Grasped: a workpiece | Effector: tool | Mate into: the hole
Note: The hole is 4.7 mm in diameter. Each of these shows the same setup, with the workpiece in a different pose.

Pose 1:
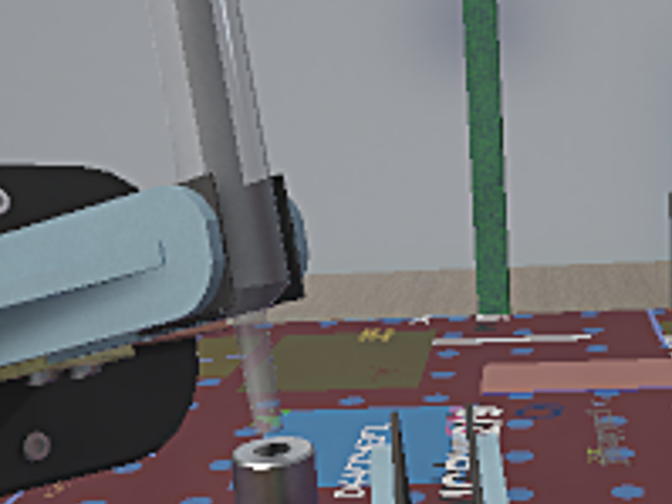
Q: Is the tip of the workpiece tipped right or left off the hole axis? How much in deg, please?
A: right, 5°
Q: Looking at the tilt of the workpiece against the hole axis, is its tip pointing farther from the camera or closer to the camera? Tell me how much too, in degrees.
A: closer, 15°
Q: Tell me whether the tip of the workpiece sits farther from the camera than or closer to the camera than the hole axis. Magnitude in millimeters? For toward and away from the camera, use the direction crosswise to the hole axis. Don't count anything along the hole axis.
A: farther, 3 mm
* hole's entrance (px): (272, 449)

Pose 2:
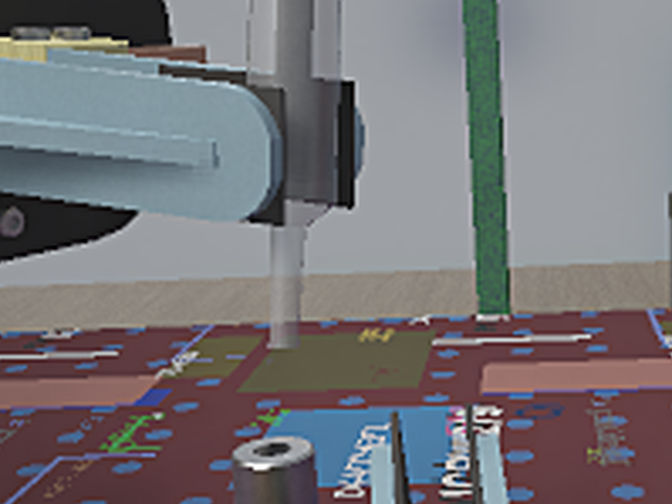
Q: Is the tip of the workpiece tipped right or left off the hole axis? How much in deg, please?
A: left, 7°
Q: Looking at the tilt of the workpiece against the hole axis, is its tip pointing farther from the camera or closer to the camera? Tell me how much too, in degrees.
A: closer, 12°
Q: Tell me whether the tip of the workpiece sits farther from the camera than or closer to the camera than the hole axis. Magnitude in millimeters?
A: farther, 2 mm
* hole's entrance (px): (272, 449)

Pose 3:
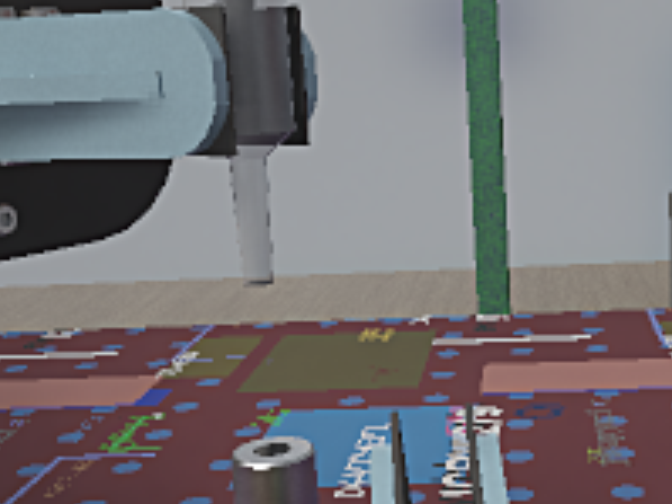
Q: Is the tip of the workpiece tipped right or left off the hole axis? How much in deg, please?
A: 0°
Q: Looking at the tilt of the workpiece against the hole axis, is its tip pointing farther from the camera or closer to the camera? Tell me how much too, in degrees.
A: 0°
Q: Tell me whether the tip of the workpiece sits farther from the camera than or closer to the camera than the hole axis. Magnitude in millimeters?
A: 0 mm
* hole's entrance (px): (272, 449)

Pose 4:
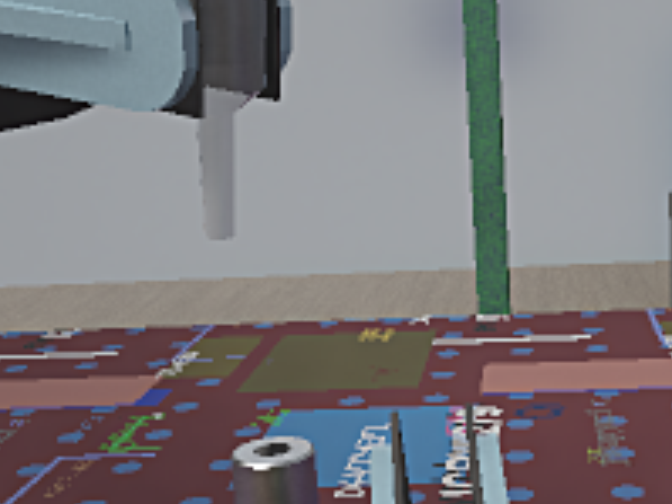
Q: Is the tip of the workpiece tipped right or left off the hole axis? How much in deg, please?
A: left, 3°
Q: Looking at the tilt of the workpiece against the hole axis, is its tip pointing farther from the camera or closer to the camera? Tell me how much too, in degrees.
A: farther, 11°
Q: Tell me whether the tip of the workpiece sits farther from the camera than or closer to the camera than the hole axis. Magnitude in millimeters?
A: farther, 1 mm
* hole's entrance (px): (272, 449)

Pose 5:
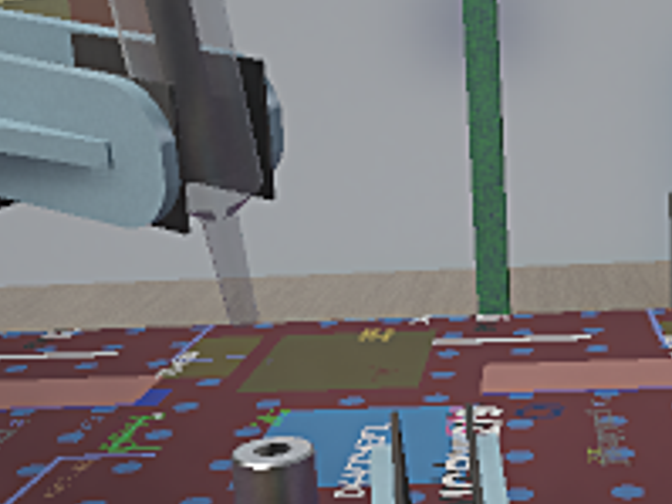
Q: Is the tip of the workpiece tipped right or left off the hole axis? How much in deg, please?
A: right, 7°
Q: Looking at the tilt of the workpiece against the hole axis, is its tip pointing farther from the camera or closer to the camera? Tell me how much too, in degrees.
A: farther, 18°
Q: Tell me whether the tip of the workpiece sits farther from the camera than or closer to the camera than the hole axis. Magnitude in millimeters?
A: farther, 2 mm
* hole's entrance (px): (272, 449)
